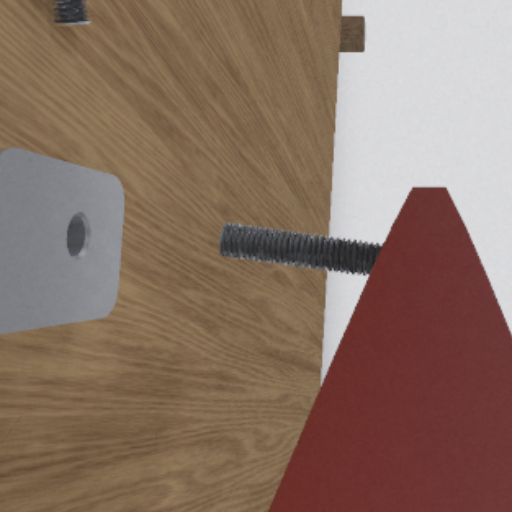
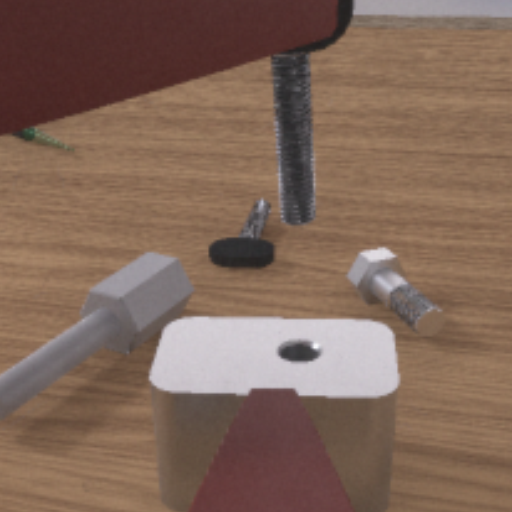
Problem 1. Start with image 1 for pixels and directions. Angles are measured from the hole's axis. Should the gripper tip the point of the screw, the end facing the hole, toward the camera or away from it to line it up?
Toward the camera

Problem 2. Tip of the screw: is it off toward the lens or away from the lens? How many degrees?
Away from the lens, 3.1°

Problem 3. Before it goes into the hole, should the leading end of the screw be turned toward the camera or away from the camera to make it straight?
toward

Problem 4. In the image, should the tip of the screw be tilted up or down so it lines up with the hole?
down

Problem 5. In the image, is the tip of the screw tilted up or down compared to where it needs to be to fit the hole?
up

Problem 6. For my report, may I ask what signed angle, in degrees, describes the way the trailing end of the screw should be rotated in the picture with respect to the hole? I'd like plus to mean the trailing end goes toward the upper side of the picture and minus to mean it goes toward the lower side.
+6.6°
